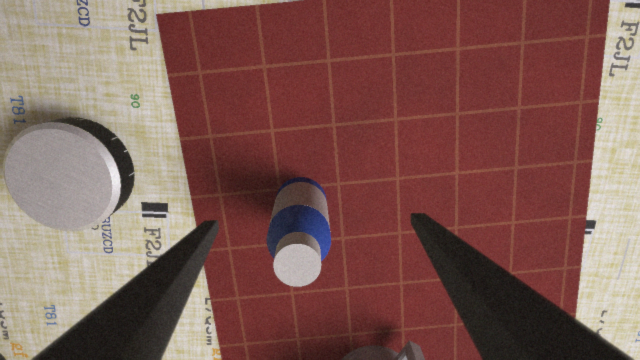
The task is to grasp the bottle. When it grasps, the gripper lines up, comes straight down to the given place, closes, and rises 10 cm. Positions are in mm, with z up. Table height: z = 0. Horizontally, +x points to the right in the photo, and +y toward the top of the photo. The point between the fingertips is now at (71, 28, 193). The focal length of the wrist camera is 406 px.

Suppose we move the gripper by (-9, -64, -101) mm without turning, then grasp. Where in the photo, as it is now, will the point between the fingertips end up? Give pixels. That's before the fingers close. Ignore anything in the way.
(299, 253)

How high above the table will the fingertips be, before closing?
92 mm

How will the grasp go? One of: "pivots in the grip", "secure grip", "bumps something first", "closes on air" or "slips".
secure grip

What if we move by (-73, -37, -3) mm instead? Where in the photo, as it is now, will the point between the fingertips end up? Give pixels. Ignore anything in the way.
(124, 309)

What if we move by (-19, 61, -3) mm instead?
(255, 40)

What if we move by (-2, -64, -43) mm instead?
(311, 307)

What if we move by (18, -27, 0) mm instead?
(362, 288)

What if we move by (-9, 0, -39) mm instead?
(293, 186)

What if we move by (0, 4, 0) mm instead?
(314, 211)

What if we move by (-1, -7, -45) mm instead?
(311, 198)

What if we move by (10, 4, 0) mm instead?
(342, 211)
